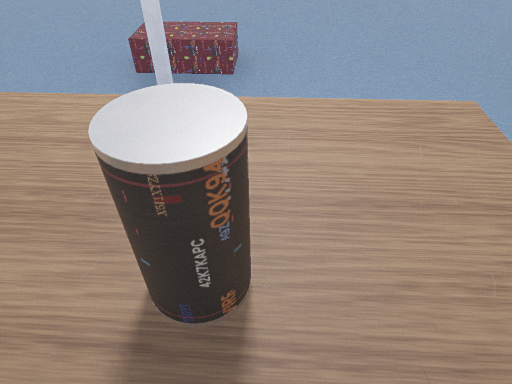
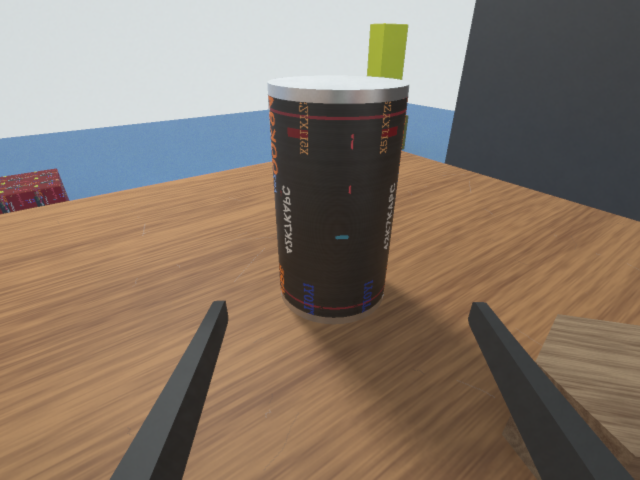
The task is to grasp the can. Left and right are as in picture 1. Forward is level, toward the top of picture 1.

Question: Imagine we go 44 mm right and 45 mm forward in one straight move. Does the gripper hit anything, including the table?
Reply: No.
